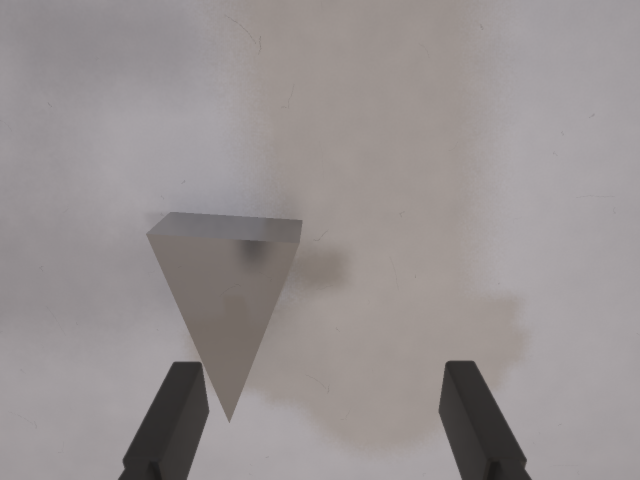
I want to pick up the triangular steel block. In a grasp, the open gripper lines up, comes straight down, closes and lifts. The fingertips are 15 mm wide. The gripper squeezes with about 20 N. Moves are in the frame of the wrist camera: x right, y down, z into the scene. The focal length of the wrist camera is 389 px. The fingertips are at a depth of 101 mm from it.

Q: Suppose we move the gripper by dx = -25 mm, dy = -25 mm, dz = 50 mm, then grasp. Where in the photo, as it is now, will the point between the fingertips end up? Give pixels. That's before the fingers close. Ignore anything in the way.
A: (259, 273)

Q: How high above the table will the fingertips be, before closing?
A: 12 mm

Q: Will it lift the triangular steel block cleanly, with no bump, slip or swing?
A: No

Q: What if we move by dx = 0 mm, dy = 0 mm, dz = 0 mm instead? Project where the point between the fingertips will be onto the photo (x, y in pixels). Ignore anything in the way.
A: (323, 387)
